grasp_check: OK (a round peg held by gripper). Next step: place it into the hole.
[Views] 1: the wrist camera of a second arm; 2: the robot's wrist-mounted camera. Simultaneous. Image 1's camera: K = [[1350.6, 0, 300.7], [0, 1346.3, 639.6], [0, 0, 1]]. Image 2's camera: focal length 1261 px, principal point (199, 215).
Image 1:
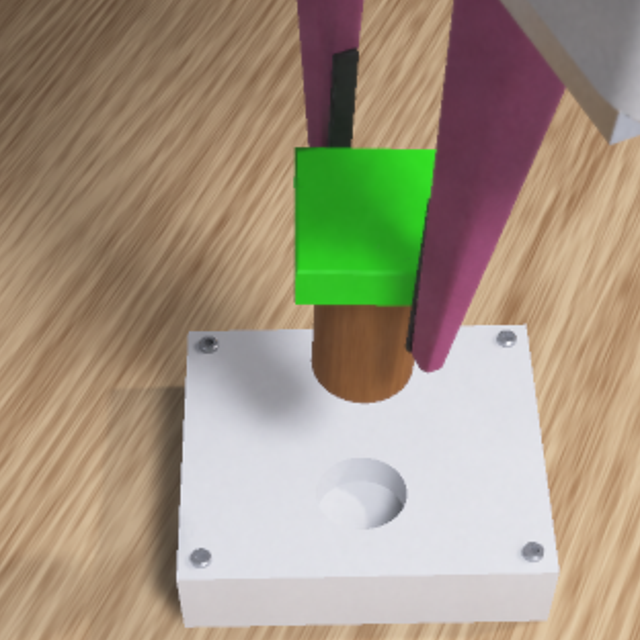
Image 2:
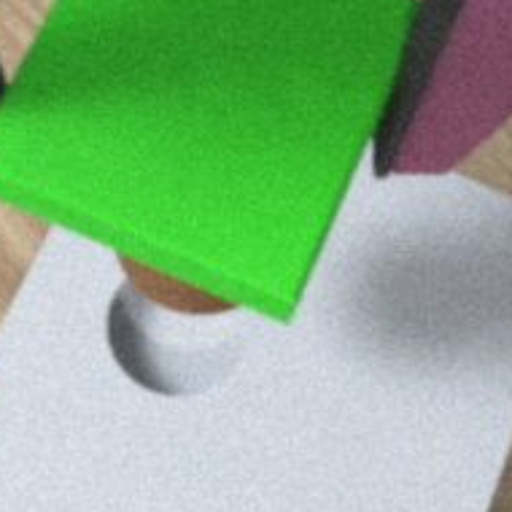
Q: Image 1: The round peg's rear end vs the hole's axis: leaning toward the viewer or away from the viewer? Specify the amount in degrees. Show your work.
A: If it were straight, the round peg would be seen about 43° from end-on
It's seen about 38° from end-on
Its rear end leans 43 - 38 = 5° toward the viewer, so its tip points away from the viewer
Answer: toward, 5°
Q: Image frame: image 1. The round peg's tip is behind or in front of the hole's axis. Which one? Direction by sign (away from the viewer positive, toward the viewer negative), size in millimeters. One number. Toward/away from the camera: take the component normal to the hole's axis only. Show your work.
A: Image 1: tip at (361, 366), hole at (361, 492)
Image 2: tip at (201, 232), hole at (176, 326)
Let g be the gap along the axis, d the offset away from image 1's camera, and s the offset to the right in image 1
s ≈ -0.7 mm
In image 1 it looks 26.3 mm out along the axis: 0.62 g + 0.79 d = 26.3
In image 2 it looks -1.4 mm across the axis (right is positive): 0.99 d - 0.11 s = -1.4
Solving: g = 44.3 mm, d = -1.5 mm
Answer: -1.5
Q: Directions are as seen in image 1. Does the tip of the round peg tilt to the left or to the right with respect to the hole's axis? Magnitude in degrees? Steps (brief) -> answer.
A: Tip at (361, 366)
30 mm back along its center line: (372, 267)
If it were straight, that would be at (364, 256)
The difference has a component of 8.3 px to the right
At about 5.27 px/mm, that's 8.3 / 5.27 = 1.6 mm
Its rear end leans asin(1.6 / 30) = 3° that way, so its tip points to the left
Answer: left, 3°
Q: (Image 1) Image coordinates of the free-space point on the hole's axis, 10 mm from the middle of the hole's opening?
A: (362, 466)
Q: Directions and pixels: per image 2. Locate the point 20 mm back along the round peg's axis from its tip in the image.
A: (201, 176)
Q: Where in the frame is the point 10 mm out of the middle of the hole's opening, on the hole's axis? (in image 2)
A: (182, 310)
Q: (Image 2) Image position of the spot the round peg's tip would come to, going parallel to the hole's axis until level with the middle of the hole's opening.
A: (170, 317)
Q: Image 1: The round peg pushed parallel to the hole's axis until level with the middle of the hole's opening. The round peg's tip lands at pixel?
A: (358, 497)
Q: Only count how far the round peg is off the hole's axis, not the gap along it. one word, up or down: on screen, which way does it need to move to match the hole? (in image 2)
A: down
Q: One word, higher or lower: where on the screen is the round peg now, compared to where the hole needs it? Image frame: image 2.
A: higher
